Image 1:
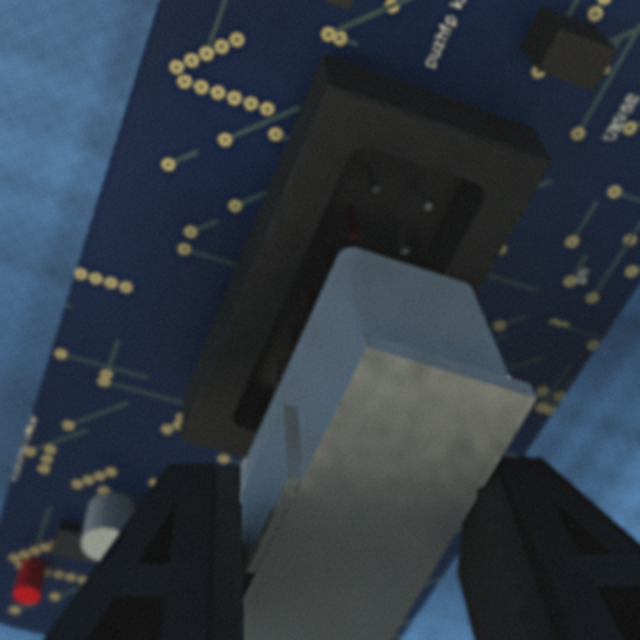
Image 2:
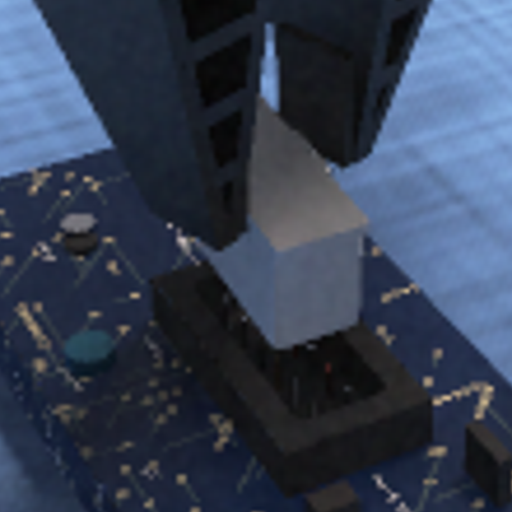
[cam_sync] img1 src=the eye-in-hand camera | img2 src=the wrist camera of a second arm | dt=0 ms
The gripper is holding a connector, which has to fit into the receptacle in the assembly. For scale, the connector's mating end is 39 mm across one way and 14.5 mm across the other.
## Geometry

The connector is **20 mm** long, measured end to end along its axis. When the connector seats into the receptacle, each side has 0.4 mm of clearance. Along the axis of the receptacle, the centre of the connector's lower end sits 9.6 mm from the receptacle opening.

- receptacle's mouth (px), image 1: (349, 315)
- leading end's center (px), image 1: (336, 415)
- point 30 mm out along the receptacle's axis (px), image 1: (377, 518)
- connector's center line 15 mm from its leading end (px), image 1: (350, 514)
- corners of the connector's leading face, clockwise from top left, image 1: (343, 242), (477, 285), (331, 559), (213, 528)
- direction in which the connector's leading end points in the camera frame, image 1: [-0.02, -0.45, 0.89]
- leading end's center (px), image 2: (262, 263)
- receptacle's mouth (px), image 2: (285, 334)
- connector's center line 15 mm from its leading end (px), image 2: (263, 186)
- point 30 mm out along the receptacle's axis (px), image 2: (279, 173)
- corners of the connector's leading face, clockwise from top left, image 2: (169, 207), (251, 184), (362, 323), (275, 352)
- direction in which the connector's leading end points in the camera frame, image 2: [-0.07, 0.83, 0.56]
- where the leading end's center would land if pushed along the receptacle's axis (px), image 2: (264, 312)
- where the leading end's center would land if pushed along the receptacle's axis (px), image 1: (330, 359)

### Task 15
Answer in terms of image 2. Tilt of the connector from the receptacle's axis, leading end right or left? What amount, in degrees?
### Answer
left, 2°

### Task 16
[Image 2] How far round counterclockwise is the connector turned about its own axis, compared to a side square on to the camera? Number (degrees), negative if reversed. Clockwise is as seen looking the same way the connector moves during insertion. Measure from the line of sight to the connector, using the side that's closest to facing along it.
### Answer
26

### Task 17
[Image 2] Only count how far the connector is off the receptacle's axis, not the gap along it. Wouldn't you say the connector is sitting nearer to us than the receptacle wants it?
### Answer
No

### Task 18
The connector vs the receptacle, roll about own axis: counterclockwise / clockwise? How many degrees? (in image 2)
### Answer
0°

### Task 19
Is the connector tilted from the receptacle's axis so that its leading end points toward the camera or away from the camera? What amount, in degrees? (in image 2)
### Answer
away, 3°

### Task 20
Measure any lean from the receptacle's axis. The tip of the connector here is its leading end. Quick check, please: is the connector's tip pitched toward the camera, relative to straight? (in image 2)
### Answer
No

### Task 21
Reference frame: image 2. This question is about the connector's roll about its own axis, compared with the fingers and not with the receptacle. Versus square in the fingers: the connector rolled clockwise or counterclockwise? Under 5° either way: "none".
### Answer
clockwise

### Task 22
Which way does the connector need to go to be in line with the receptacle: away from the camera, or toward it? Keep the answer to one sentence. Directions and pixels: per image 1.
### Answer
It needs to go toward the camera.

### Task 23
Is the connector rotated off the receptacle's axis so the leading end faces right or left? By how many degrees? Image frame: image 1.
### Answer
left, 1°

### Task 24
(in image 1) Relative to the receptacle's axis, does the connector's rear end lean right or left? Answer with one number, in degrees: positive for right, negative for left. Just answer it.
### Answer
1
